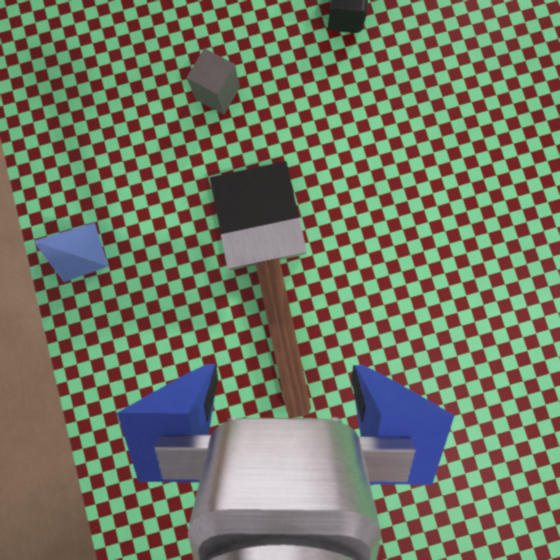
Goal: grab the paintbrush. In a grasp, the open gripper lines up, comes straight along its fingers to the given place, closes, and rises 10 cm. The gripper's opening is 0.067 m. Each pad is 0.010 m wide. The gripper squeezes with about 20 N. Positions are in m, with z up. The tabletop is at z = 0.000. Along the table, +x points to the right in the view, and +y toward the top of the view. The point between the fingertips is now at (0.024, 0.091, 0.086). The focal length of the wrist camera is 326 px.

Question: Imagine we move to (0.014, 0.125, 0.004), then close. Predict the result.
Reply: It's held firmly, and lifts cleanly.

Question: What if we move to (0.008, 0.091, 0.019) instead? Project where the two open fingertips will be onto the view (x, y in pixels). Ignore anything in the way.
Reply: (215, 351) and (310, 352)

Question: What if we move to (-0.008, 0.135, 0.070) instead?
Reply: (167, 286) and (287, 287)
